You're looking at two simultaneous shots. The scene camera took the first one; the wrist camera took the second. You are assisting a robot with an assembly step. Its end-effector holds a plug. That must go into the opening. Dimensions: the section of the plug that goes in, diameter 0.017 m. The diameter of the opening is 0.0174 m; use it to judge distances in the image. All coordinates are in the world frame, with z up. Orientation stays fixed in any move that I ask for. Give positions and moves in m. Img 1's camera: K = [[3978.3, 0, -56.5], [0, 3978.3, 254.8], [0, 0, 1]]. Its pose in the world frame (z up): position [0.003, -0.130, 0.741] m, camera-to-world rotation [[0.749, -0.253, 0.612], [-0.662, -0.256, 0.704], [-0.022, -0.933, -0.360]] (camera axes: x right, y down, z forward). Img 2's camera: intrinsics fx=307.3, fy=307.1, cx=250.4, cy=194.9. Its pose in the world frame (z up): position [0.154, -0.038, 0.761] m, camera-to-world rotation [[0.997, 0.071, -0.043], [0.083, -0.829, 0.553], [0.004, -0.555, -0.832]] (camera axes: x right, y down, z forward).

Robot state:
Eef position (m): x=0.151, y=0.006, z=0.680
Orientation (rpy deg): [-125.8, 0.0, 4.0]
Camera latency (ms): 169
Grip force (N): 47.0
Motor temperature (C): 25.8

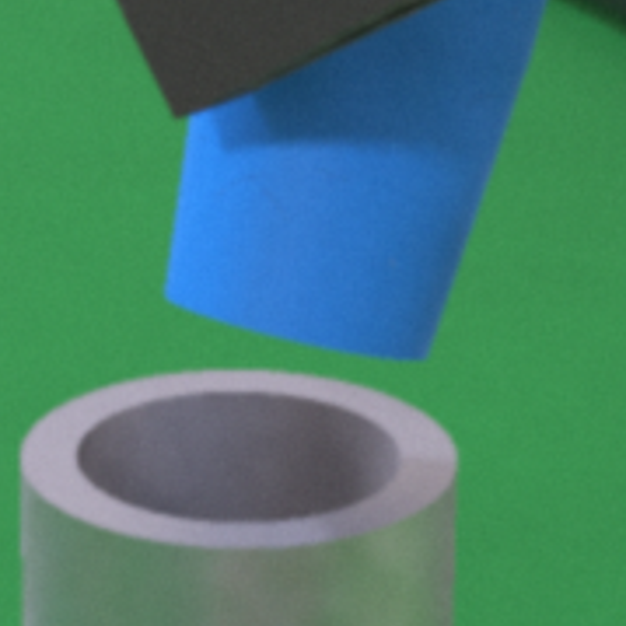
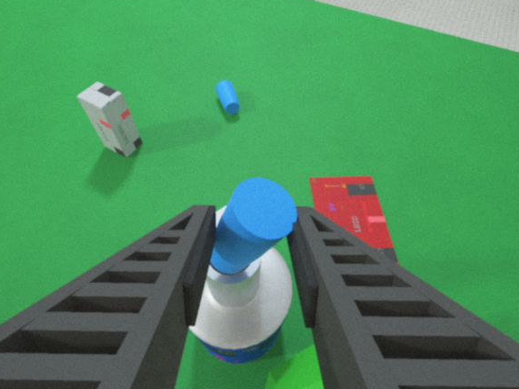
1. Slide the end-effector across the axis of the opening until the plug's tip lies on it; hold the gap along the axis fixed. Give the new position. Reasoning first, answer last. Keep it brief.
Now at x=0.151, y=0.006, z=0.680
Move by x=0.000, y=0.004, z=0.000
x: 0.151 + 0.000 = 0.151
y: 0.006 + 0.004 = 0.010
z: 0.680 + 0.000 = 0.680
Answer: x=0.151, y=0.010, z=0.680
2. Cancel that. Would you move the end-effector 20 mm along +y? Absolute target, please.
x=0.151, y=0.026, z=0.680
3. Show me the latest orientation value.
[-125.8, 0.0, 4.0]
